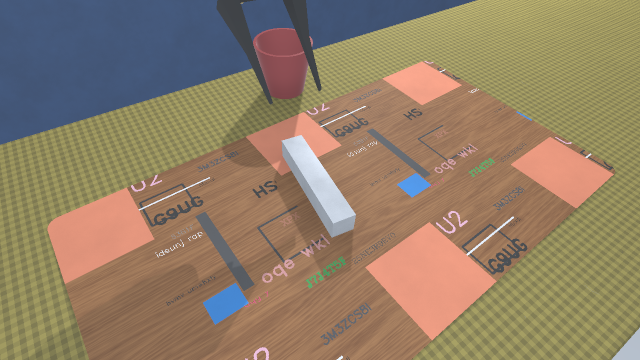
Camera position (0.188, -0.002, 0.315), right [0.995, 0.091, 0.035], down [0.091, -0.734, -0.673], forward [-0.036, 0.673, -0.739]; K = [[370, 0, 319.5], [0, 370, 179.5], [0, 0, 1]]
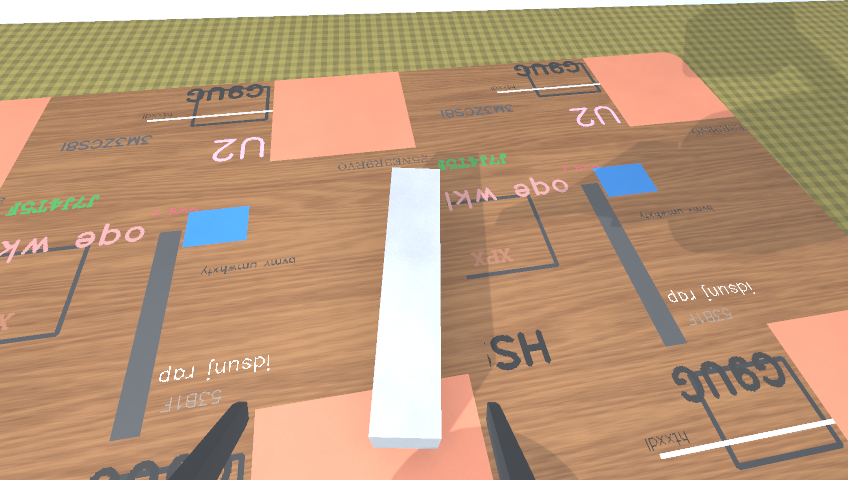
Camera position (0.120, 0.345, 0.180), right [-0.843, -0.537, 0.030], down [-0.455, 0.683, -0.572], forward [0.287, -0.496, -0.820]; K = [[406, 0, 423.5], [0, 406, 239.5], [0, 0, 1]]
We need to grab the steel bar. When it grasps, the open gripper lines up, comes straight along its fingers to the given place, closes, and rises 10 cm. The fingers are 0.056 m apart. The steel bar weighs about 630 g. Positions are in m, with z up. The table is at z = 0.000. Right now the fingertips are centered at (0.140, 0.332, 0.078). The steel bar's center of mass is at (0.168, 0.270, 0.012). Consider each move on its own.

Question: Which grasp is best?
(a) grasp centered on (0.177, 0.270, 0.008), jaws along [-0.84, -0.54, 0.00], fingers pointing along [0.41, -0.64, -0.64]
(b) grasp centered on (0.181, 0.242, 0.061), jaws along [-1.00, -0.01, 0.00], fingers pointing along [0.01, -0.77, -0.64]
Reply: (a)

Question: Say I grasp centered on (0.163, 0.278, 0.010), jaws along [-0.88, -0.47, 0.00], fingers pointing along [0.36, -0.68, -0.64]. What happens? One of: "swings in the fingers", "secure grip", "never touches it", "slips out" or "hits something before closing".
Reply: secure grip

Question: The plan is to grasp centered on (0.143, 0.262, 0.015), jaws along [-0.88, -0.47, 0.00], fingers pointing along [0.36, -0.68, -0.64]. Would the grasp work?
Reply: No

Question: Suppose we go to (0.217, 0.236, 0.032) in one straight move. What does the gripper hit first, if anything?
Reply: Nothing

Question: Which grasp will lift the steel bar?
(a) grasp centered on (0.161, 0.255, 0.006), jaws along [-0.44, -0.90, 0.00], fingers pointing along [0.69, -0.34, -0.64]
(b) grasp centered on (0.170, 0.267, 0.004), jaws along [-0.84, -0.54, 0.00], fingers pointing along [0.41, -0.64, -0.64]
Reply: (b)

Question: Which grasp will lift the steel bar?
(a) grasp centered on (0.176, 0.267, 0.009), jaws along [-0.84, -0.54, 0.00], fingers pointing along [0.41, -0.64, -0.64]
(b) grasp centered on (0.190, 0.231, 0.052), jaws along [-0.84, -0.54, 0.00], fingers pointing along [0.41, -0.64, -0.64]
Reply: (a)

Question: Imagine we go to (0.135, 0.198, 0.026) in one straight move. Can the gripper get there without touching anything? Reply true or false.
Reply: true
